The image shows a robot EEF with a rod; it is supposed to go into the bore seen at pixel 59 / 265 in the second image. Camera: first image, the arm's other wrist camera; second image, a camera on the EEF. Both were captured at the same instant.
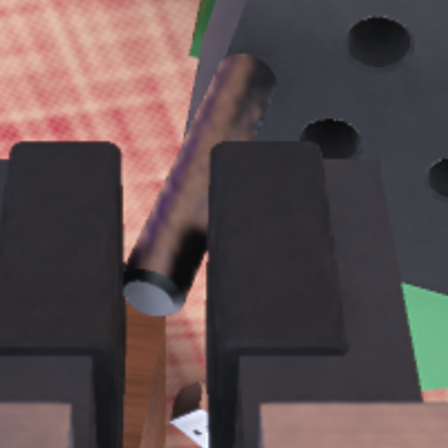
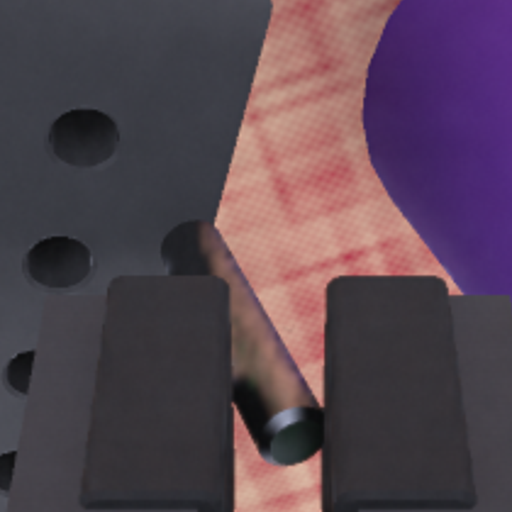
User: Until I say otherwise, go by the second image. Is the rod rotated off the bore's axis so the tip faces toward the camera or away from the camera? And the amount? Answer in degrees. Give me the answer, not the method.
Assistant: Away, 3°
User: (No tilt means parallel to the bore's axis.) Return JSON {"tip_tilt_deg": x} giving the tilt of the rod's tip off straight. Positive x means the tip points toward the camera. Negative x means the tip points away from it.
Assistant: {"tip_tilt_deg": -3}
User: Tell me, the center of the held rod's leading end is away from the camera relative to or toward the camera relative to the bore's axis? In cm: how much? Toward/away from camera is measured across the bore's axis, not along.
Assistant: Toward, 0.31 cm
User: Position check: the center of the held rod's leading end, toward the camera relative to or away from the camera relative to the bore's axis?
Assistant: Toward
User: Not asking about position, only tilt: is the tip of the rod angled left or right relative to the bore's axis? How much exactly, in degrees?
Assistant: Left, 11°
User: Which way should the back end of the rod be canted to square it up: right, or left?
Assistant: It should be canted left.
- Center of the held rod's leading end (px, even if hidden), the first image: (249, 72)
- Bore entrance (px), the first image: (377, 45)
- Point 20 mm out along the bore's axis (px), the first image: (372, 176)
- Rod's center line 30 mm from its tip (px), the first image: (155, 281)
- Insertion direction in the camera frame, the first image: [0.14, -0.68, 0.72]
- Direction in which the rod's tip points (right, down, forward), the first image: [0.33, -0.68, 0.65]
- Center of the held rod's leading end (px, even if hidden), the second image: (189, 243)
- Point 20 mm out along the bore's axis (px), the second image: (64, 397)
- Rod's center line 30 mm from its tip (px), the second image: (288, 427)
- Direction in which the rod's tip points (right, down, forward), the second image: [-0.33, -0.54, 0.77]
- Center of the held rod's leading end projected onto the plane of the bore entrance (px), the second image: (186, 228)
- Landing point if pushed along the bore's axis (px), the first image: (251, 57)
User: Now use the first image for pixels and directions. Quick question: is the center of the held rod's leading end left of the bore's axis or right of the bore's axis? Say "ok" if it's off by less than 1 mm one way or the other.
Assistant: Left
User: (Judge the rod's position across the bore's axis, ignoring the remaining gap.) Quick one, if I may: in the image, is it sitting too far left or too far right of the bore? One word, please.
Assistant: left
